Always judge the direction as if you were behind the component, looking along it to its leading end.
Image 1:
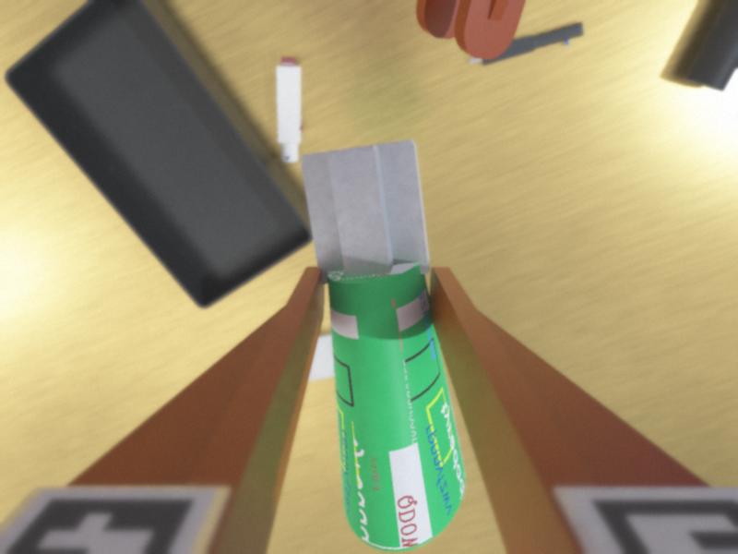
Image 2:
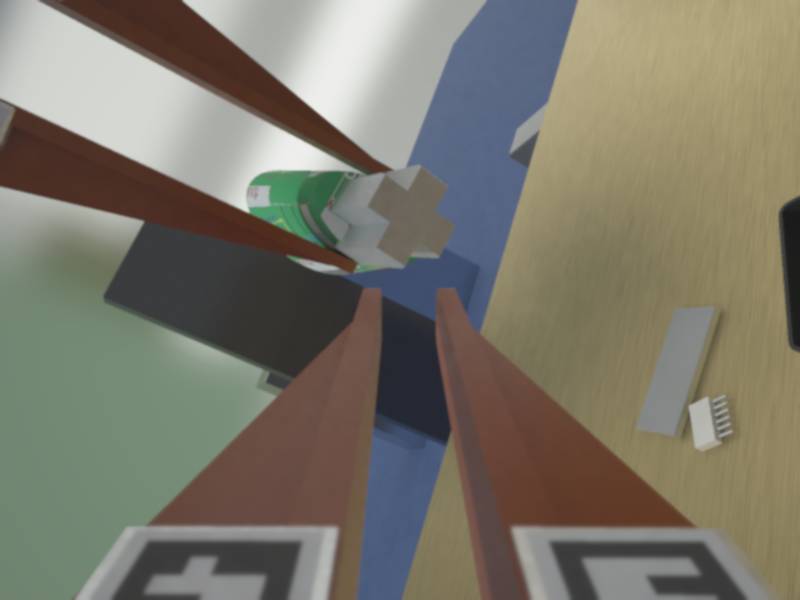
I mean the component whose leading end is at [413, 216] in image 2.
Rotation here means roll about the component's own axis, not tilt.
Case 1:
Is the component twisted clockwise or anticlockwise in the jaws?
Anticlockwise
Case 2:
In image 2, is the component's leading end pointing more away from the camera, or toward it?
Toward
